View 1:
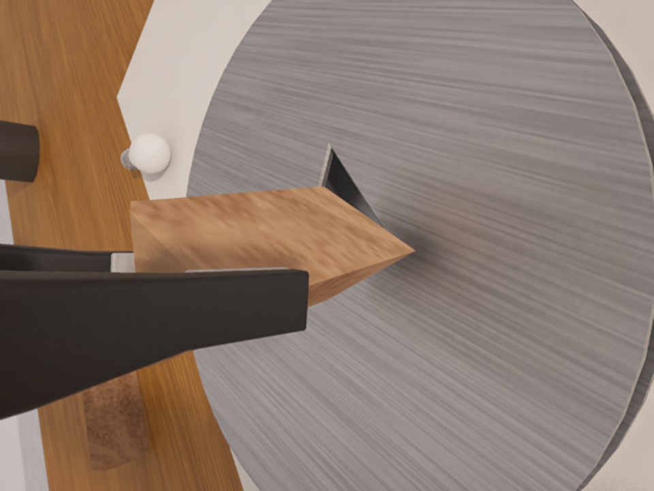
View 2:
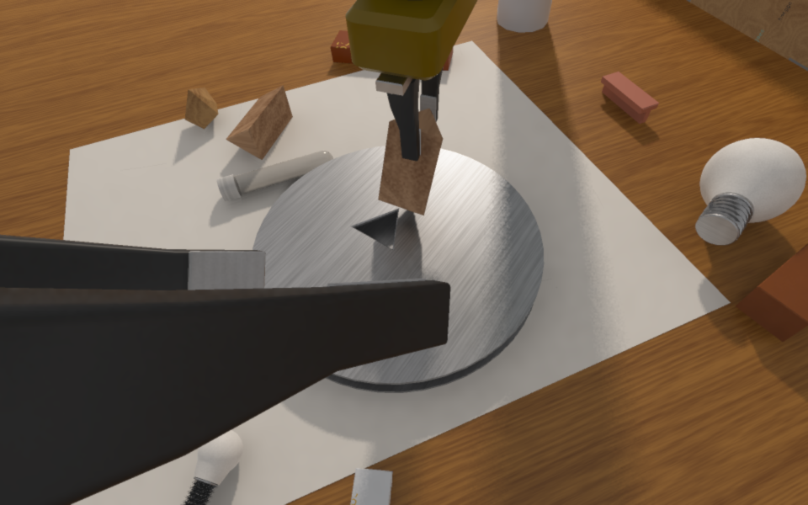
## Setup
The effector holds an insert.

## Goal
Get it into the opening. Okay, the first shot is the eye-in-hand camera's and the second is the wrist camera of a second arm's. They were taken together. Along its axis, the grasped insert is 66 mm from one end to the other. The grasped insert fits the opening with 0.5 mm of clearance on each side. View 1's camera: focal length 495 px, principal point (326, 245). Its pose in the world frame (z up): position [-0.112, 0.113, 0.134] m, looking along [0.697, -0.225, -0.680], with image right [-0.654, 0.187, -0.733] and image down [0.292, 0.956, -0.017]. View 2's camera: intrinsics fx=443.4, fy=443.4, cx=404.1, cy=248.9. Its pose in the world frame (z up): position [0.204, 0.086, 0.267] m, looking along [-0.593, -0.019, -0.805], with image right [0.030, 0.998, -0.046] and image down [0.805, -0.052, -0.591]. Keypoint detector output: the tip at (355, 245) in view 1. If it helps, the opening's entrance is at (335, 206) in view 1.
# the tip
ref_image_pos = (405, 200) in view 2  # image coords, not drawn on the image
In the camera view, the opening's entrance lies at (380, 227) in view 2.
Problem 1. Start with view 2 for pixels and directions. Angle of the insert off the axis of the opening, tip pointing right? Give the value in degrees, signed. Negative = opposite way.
-12
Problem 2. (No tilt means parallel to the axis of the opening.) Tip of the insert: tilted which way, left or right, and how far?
12° to the left
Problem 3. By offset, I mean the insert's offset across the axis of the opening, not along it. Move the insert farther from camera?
No
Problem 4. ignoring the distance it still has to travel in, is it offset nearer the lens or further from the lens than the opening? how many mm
further from the lens, 13.9 mm
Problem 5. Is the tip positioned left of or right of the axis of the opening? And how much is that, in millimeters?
right, 19.5 mm
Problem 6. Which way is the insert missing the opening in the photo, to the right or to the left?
It's missing it to the right.
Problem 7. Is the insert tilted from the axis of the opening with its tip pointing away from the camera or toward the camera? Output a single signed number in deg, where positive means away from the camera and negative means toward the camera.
-6
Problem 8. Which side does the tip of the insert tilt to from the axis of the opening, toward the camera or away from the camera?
toward
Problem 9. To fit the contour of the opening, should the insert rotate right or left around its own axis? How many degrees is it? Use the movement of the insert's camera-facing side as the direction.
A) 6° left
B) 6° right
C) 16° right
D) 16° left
D
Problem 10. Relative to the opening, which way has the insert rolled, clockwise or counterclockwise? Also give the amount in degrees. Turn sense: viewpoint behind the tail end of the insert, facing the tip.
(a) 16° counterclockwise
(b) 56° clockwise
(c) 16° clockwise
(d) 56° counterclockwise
a
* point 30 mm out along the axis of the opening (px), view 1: (263, 199)
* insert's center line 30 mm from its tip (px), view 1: (287, 262)
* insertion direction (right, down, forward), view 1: [0.73, 0.02, 0.68]
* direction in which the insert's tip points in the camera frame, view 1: [0.60, -0.14, 0.79]
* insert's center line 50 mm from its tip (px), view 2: (416, 141)
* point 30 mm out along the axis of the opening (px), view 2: (376, 199)
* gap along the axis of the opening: 11.0 mm
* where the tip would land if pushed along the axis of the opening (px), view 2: (405, 210)
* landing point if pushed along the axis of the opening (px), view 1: (379, 246)
